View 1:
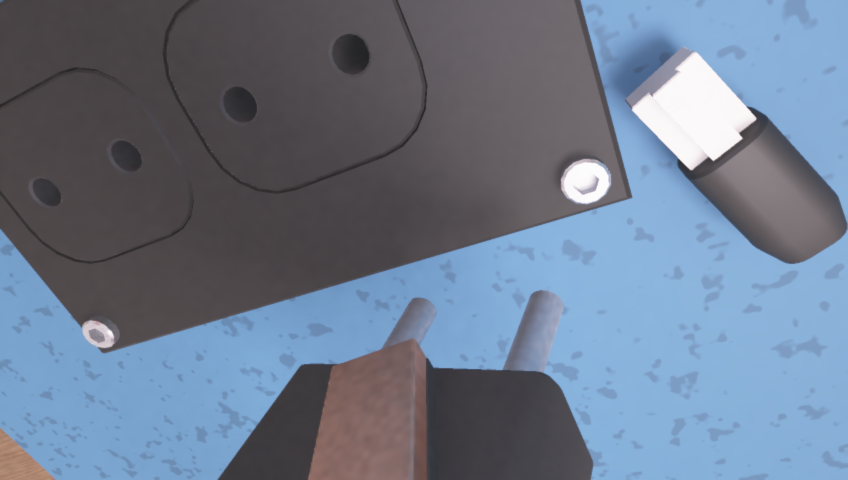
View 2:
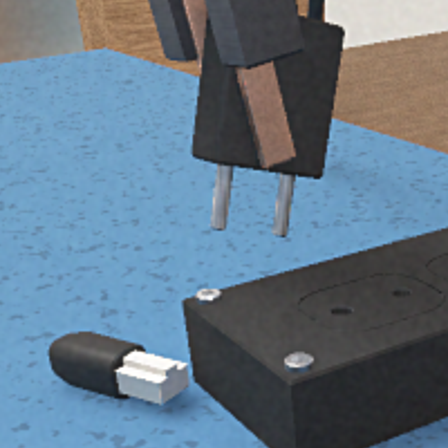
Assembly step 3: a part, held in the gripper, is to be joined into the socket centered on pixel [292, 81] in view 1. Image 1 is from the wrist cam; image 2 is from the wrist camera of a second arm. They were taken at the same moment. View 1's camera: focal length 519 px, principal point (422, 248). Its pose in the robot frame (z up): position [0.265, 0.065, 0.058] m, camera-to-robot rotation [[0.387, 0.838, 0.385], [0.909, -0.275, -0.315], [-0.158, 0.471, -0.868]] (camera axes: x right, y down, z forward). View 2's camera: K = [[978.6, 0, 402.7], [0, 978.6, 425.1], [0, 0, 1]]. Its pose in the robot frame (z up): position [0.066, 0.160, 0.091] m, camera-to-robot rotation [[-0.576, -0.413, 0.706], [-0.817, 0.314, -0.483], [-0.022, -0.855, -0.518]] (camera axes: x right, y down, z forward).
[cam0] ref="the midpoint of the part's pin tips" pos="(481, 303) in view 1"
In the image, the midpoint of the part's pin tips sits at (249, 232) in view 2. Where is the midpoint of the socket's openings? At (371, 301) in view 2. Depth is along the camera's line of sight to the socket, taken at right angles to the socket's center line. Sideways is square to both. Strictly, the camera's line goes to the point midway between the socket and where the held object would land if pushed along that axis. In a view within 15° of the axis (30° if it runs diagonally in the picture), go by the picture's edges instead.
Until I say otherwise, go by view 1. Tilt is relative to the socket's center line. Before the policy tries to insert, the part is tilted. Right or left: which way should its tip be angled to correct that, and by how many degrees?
Left, 6.4 degrees
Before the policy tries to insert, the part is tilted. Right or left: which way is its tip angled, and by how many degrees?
Right, 6.4 degrees
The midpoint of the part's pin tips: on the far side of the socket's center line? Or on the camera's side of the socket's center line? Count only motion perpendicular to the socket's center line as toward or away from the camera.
far side
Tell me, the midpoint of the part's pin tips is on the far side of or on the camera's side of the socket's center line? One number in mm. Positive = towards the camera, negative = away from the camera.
-8.6
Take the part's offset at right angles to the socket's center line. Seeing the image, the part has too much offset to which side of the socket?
The right
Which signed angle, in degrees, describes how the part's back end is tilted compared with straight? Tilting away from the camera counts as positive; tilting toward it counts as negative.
+17.9°
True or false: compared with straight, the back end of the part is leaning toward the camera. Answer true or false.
false
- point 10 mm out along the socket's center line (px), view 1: (262, 96)
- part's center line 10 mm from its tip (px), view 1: (455, 358)
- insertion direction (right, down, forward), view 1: [0.16, -0.47, 0.87]
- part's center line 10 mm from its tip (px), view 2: (254, 196)
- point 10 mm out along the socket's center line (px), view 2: (370, 265)
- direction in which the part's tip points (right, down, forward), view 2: [-0.18, 0.95, 0.27]
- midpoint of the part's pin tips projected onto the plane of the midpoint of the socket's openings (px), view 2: (253, 274)
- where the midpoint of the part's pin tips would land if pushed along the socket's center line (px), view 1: (485, 259)
